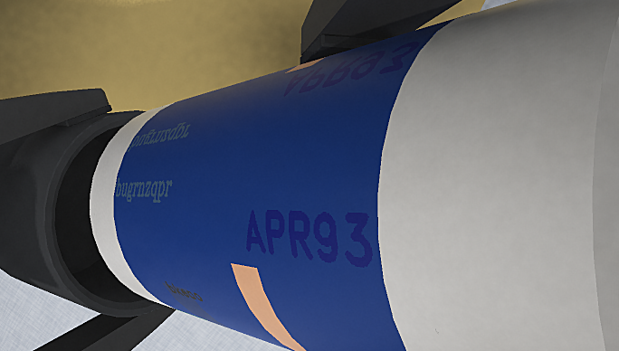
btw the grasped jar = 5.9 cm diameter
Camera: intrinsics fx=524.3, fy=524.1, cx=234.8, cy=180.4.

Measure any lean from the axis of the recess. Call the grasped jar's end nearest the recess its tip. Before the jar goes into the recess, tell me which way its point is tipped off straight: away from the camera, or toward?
Away

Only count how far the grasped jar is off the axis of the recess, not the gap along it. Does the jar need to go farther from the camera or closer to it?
Farther from the camera, by 4.6 mm.

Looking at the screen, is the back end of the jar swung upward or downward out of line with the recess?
upward

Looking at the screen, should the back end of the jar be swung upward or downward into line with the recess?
downward

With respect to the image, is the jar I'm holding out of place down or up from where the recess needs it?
up

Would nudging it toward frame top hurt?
Yes
